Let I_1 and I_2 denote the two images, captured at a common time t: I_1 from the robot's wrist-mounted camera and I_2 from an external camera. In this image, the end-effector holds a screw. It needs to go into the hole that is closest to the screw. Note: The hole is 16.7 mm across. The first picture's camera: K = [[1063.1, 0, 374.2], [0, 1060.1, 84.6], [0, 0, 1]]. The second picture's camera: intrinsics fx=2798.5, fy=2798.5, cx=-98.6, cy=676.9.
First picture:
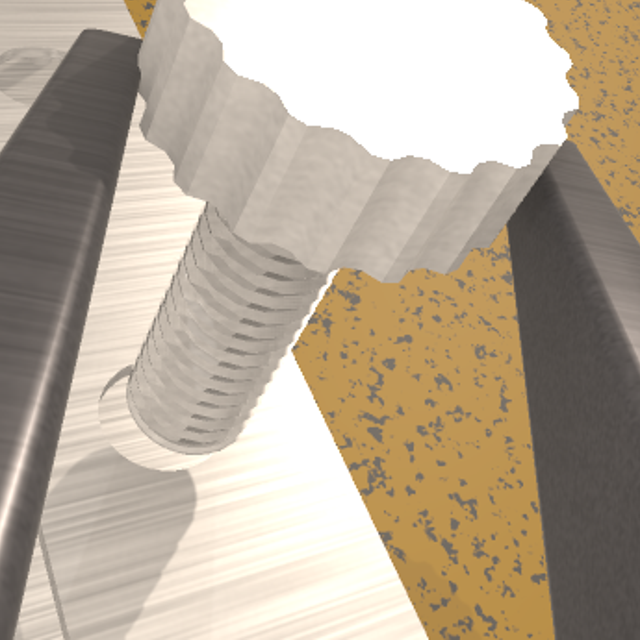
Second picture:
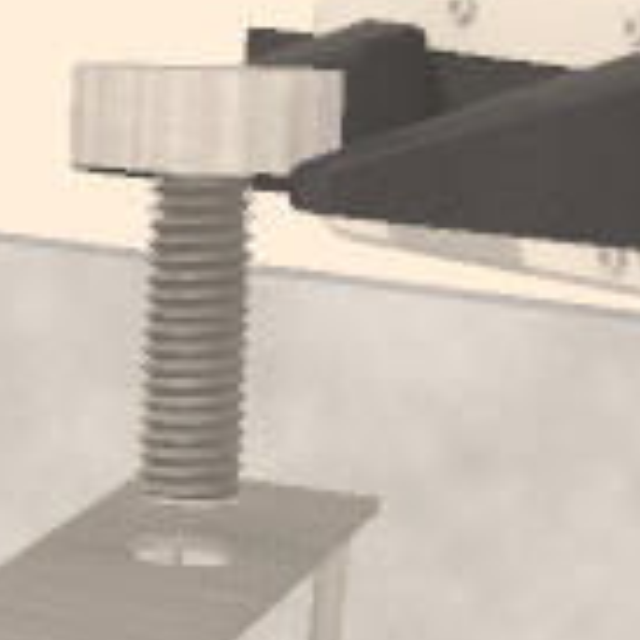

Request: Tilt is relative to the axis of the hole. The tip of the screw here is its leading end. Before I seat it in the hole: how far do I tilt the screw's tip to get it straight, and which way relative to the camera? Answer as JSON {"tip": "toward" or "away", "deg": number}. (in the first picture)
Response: {"tip": "toward", "deg": 2}
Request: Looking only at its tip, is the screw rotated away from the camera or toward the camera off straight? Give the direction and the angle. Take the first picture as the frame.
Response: Away from the camera, 2°
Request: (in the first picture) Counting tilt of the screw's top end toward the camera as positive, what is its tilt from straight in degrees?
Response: 2°
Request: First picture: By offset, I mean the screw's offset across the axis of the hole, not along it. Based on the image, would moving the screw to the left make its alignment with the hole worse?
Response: No
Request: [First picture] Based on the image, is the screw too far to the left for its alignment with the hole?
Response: No
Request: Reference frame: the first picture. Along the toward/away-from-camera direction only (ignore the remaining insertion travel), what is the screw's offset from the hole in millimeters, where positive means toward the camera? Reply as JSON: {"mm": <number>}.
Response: {"mm": 2.3}
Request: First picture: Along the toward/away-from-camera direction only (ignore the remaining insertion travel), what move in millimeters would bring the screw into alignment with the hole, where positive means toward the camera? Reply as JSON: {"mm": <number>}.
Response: {"mm": -2.3}
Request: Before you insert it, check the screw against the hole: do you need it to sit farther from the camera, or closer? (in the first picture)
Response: Farther
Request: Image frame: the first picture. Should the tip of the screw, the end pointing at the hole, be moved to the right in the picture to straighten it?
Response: Yes
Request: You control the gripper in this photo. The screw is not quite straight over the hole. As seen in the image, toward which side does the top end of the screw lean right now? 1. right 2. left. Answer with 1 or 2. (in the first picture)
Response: 1
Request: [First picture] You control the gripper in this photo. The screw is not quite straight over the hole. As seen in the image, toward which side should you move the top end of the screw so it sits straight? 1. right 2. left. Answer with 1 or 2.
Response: 2
